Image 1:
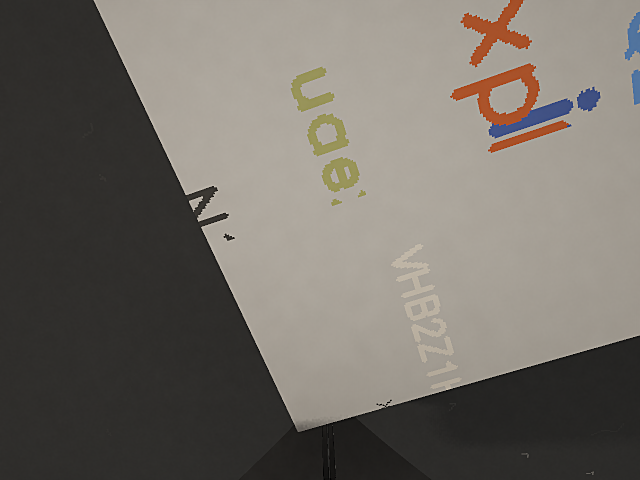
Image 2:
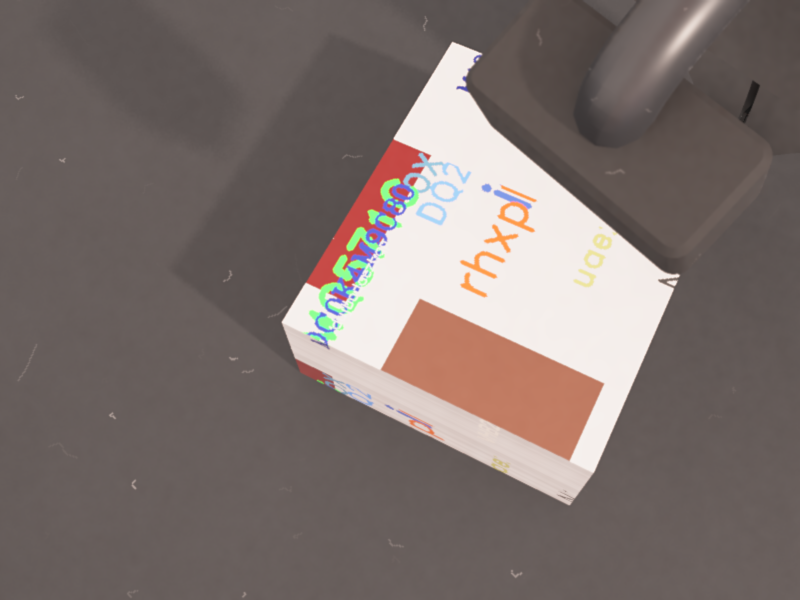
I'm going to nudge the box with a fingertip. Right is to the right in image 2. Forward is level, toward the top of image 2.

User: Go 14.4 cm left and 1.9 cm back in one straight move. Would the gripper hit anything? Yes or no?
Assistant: Yes
